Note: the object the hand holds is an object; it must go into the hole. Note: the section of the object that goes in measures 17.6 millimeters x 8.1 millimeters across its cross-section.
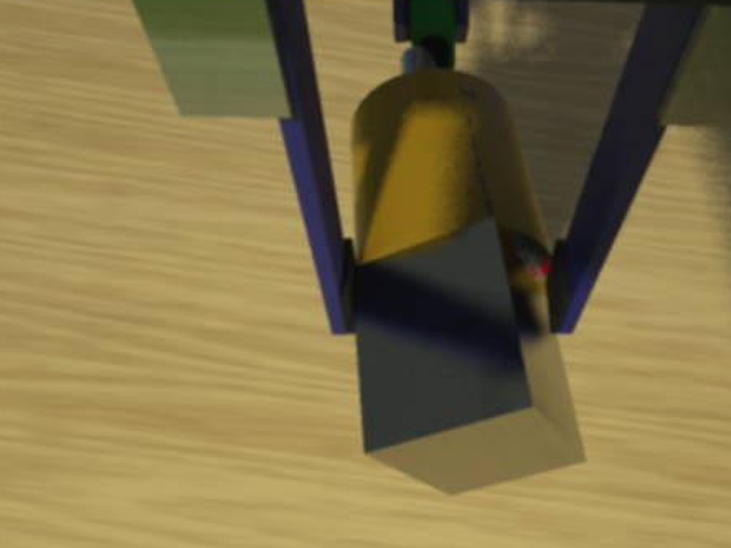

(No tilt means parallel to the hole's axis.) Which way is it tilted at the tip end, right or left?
left
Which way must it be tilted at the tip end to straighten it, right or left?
right
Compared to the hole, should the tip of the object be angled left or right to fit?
Right.
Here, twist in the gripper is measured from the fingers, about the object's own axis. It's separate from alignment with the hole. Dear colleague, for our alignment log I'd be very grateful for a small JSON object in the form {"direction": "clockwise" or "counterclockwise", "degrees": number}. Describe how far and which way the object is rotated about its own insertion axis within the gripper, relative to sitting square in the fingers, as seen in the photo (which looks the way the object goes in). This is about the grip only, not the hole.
{"direction": "counterclockwise", "degrees": 25}
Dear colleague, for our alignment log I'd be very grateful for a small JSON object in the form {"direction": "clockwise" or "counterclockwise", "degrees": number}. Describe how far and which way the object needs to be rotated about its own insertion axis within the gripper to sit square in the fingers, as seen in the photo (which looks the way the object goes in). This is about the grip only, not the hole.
{"direction": "clockwise", "degrees": 25}
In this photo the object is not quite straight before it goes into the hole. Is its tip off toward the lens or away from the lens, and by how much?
Toward the lens, 14°
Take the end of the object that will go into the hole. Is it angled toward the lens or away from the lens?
Toward the lens
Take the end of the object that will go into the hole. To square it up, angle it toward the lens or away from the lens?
Away from the lens
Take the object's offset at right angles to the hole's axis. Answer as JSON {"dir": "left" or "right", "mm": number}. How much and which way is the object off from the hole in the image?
{"dir": "left", "mm": 2.9}
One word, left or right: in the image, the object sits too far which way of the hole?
left
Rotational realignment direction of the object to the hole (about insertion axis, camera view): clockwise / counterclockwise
clockwise
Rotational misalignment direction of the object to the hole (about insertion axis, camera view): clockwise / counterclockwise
counterclockwise
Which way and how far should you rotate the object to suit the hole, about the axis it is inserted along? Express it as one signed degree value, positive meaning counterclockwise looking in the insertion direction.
-26°
